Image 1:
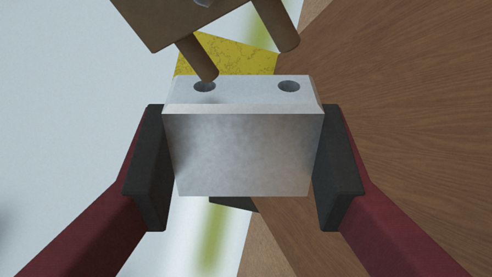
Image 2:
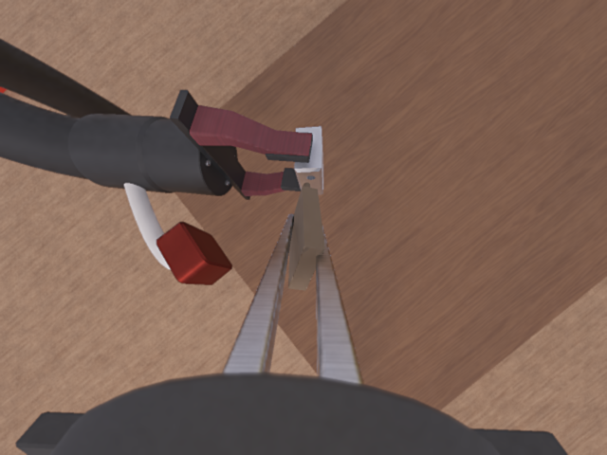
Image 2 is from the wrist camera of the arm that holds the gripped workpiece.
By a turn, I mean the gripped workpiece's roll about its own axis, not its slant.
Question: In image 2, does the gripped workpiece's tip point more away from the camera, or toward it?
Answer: away
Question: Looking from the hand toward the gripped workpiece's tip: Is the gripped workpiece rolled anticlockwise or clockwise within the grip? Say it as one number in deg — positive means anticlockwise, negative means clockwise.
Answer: -16
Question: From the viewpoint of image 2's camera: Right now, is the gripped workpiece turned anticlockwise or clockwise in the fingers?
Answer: clockwise
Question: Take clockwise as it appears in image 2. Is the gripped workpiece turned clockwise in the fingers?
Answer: yes
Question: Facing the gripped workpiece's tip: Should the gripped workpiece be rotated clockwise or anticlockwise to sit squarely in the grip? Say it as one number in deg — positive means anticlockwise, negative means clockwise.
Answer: -16
